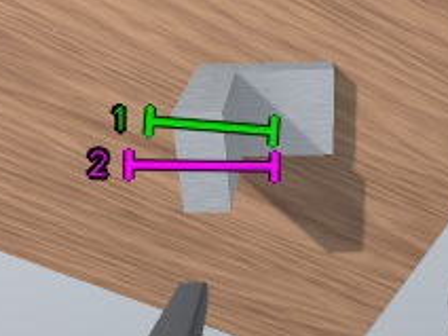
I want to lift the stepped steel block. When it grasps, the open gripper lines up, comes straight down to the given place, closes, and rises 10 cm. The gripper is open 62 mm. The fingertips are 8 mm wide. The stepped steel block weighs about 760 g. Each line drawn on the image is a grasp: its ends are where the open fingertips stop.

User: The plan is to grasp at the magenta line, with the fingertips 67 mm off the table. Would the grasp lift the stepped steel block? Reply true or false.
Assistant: false
